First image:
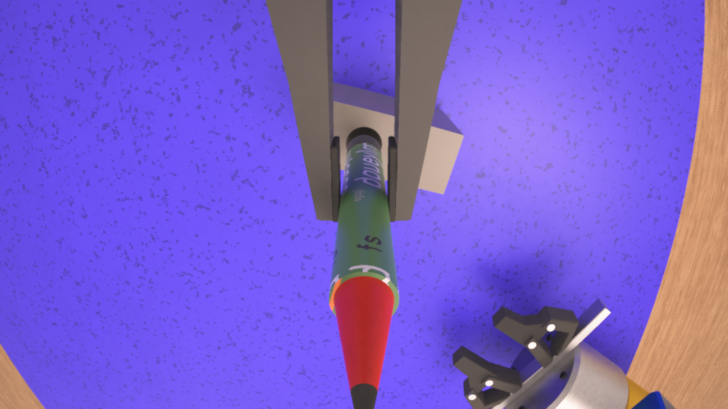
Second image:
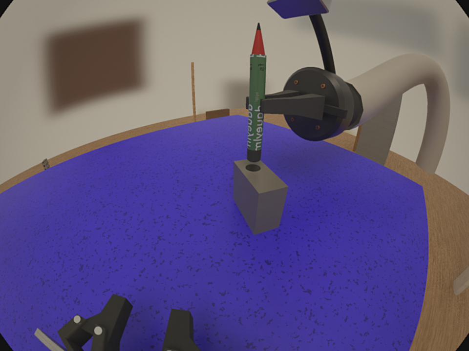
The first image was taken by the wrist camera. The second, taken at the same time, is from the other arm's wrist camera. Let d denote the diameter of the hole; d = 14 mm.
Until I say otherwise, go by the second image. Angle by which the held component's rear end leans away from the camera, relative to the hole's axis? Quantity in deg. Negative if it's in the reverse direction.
0

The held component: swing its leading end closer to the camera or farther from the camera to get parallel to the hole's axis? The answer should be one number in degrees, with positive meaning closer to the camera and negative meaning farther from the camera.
0

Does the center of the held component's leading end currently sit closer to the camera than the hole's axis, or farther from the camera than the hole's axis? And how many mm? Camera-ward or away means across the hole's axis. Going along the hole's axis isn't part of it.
0.0 mm

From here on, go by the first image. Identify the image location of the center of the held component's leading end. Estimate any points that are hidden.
(364, 150)

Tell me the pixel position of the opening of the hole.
(363, 144)

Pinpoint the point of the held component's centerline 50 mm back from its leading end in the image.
(364, 208)

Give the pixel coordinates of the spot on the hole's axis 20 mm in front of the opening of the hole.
(364, 160)

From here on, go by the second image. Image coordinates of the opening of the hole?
(253, 167)

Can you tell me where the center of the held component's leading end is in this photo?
(253, 159)

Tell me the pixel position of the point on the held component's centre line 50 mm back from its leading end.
(256, 102)

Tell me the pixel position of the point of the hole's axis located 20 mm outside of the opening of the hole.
(254, 147)

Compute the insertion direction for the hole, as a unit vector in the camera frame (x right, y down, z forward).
[-0.01, 0.86, 0.52]

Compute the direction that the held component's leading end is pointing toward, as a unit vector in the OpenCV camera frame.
[-0.01, 0.86, 0.51]

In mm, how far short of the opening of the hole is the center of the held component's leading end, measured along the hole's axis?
8.1 mm

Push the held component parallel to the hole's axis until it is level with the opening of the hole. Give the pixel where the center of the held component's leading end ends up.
(253, 167)

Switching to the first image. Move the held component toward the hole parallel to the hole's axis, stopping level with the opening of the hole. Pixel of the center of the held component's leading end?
(363, 144)

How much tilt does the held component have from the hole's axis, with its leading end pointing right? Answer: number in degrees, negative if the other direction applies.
0
